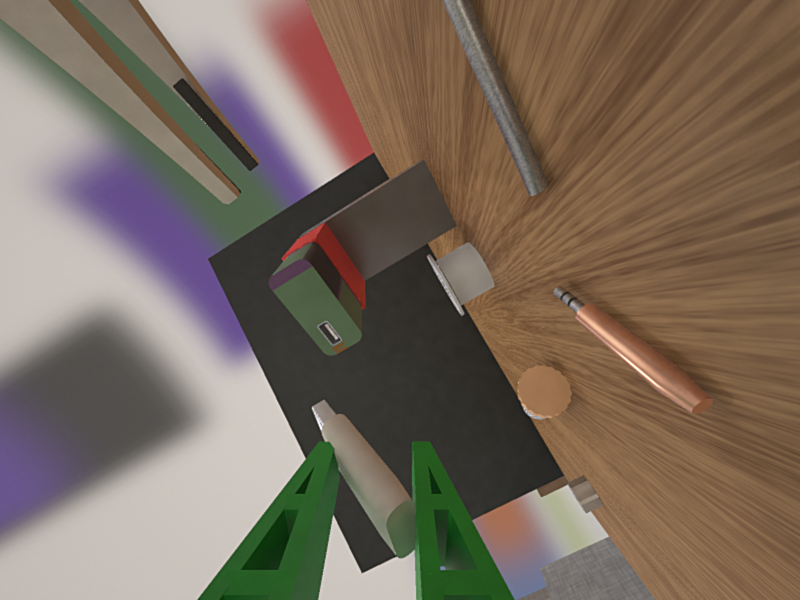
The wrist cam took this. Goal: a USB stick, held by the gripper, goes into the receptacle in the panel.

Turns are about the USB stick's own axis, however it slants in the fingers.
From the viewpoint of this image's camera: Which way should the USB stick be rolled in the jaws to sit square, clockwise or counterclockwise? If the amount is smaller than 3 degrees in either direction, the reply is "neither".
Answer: clockwise
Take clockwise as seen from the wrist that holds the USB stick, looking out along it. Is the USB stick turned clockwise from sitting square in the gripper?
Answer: no
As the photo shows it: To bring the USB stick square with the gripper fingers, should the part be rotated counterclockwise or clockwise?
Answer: clockwise
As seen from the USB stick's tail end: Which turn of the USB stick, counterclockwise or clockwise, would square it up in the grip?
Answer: clockwise
